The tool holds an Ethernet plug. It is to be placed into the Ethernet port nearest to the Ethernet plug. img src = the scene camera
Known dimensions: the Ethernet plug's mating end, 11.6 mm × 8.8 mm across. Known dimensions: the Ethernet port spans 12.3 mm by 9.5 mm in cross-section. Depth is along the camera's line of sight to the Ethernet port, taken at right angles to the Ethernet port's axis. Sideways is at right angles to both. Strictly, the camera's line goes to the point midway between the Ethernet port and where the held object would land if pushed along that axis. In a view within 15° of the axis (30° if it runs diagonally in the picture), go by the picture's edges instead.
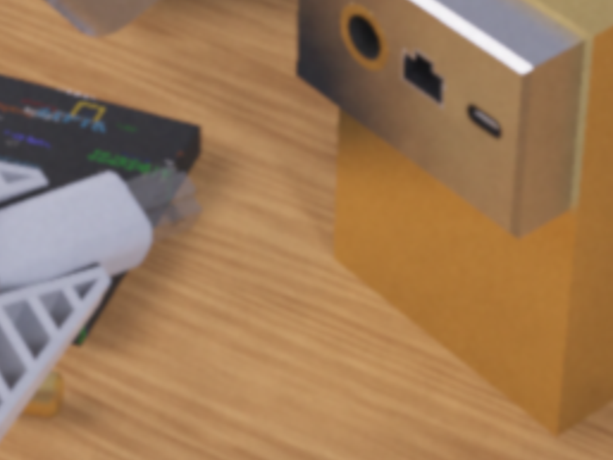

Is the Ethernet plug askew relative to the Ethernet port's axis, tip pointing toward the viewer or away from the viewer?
away
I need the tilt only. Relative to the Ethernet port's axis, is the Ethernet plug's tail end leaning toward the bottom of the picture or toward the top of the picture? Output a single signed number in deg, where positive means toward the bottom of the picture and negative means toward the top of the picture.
-6
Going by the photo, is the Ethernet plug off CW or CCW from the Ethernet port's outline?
It's off 21° CW.
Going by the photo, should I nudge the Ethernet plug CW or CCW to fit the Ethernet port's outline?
Nudge it 21° CCW.
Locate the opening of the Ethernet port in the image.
[422, 78]
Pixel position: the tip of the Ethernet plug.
[182, 196]
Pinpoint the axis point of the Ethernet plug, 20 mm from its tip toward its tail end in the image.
[104, 225]
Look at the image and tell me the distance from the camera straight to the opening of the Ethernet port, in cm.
56.7 cm
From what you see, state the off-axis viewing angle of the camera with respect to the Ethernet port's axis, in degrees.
56
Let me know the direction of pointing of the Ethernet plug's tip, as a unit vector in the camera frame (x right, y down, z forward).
[0.80, -0.17, 0.58]
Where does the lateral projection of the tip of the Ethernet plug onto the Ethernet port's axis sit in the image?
[187, 201]
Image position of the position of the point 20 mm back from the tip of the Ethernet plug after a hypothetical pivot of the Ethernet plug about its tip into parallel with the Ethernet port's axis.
[104, 237]
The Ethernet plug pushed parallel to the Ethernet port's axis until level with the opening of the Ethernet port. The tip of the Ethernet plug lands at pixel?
[418, 74]
